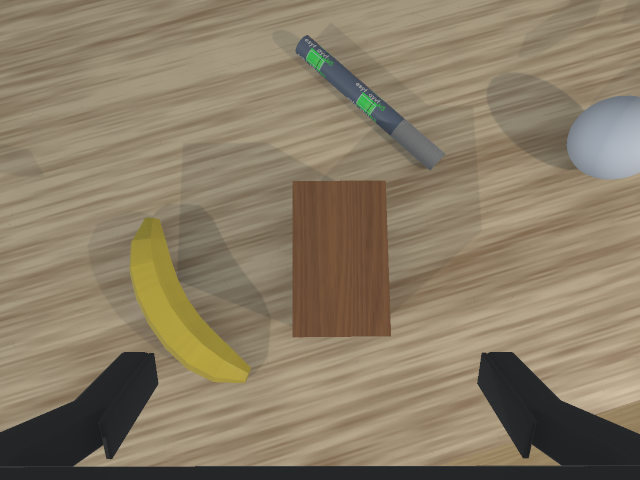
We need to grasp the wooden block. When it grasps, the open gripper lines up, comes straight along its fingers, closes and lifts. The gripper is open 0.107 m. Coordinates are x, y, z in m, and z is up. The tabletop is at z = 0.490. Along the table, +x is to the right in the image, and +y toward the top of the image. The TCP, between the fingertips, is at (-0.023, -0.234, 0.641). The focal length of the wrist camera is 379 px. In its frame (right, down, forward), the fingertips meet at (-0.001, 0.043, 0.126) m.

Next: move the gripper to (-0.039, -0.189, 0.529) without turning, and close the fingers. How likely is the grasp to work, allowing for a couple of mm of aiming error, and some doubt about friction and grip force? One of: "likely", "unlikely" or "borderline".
unlikely

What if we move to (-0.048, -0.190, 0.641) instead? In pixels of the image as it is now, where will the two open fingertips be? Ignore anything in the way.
(92, 236) and (399, 237)

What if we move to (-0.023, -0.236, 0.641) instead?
(156, 372) and (479, 372)

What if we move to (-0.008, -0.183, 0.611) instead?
(227, 229) and (477, 229)

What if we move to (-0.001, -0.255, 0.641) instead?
(219, 433) and (548, 432)

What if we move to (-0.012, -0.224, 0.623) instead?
(205, 329) and (485, 329)

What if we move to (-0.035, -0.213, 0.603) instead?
(167, 300) and (411, 300)

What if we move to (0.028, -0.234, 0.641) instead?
(309, 367) and (630, 367)

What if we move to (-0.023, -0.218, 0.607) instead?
(192, 311) and (443, 311)
